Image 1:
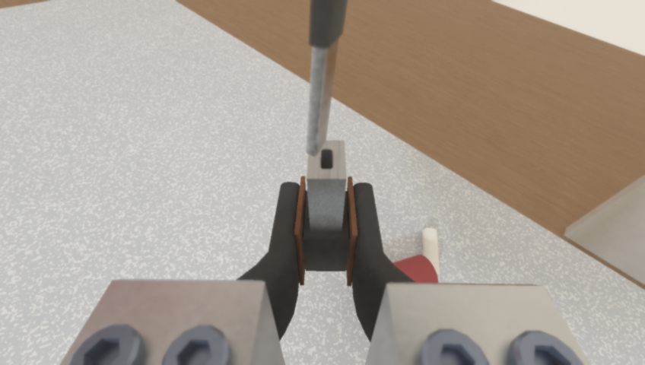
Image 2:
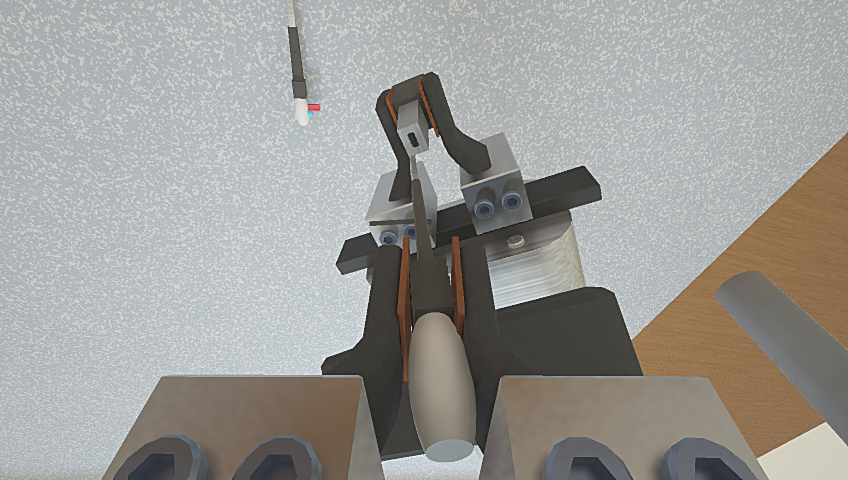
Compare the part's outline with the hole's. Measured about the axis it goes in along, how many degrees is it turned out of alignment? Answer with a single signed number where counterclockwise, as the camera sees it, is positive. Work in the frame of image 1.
-21 degrees
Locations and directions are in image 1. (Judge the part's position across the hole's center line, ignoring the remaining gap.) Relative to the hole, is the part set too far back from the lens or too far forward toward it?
Too far forward toward the lens, 3.0 mm.
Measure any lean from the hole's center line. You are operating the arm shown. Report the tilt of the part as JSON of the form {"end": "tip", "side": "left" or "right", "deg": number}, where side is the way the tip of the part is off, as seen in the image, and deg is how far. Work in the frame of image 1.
{"end": "tip", "side": "left", "deg": 5}
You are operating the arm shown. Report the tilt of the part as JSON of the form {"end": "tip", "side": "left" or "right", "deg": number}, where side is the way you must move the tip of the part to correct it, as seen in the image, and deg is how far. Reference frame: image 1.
{"end": "tip", "side": "right", "deg": 5}
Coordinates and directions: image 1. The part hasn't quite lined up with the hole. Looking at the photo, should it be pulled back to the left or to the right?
It should be pulled back to the right.
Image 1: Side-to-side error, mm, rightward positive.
-1.5 mm
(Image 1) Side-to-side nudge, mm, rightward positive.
1.5 mm
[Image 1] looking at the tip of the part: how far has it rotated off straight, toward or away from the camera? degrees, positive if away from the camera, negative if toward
-3°
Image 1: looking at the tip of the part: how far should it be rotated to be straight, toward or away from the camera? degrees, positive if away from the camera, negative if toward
+3°
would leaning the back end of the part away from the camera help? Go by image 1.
no
